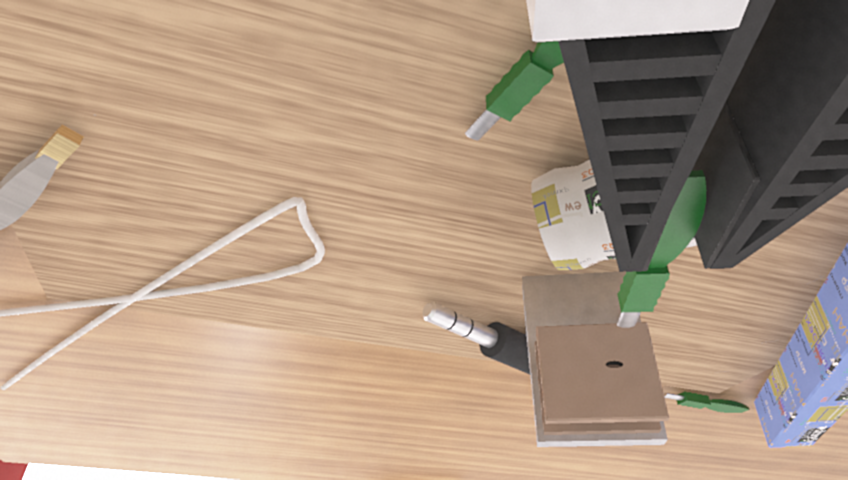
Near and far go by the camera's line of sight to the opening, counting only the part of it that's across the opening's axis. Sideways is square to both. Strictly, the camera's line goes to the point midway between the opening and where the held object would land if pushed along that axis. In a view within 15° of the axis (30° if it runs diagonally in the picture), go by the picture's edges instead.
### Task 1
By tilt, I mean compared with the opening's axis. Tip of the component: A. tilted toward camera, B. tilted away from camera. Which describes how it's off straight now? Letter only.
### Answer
A
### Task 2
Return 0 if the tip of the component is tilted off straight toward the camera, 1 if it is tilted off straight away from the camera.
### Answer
0
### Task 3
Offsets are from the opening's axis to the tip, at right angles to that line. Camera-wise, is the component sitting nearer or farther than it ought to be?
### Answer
nearer
